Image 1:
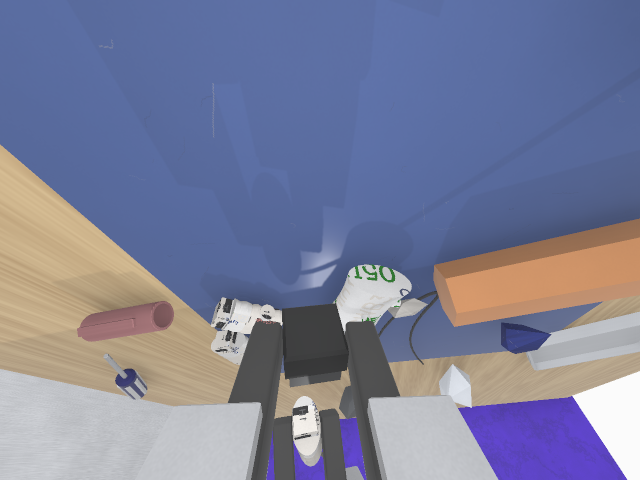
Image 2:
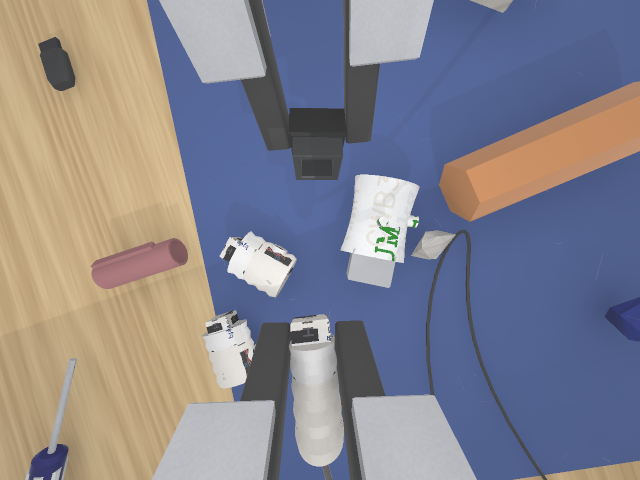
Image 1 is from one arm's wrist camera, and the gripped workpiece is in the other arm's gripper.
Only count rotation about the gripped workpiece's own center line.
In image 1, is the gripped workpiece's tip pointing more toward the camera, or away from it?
toward
